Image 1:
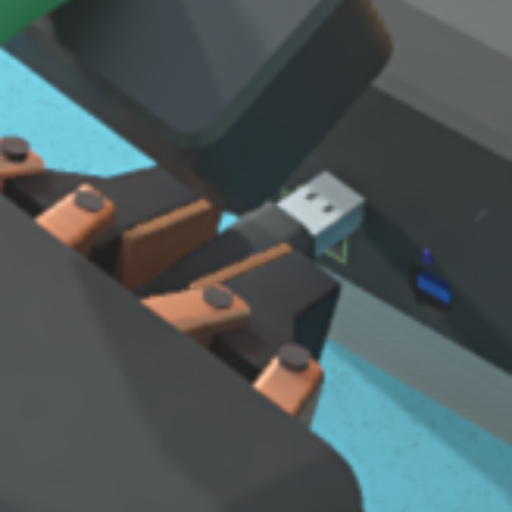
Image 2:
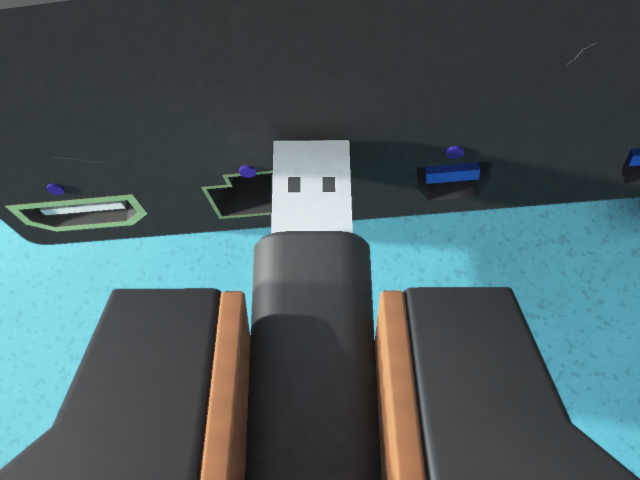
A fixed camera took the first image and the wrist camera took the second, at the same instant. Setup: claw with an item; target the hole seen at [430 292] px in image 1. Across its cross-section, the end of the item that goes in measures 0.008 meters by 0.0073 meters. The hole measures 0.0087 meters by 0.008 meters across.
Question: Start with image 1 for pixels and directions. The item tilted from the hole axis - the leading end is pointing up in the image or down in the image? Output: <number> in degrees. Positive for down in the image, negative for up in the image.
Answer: 0
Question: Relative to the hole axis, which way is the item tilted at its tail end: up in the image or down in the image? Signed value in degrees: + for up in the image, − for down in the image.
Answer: 0
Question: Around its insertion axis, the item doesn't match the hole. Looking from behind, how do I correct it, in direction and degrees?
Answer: Counter-clockwise by 9°
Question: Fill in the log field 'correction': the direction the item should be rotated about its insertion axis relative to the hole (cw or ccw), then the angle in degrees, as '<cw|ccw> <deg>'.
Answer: ccw 9
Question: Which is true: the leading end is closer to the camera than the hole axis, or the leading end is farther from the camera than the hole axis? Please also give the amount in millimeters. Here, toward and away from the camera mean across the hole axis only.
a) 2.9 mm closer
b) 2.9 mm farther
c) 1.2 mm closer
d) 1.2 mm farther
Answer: b
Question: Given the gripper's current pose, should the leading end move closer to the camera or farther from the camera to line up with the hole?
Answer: closer
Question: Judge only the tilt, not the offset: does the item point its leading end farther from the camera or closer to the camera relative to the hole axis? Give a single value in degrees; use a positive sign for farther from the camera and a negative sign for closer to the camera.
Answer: 0
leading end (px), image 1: (344, 202)
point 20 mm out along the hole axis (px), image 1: (339, 357)
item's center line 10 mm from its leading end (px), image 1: (298, 233)
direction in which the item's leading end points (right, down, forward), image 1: [0.62, -0.54, 0.58]
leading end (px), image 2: (311, 158)
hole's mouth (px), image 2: (453, 182)
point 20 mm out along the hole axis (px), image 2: (472, 340)
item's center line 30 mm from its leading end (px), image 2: (313, 435)
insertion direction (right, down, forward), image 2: [-0.01, -0.89, 0.45]
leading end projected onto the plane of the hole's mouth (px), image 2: (311, 148)
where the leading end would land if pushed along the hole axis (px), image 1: (350, 198)
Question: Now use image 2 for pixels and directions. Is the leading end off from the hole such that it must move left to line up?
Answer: no
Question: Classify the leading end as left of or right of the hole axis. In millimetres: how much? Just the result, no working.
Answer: left, 16.2 mm
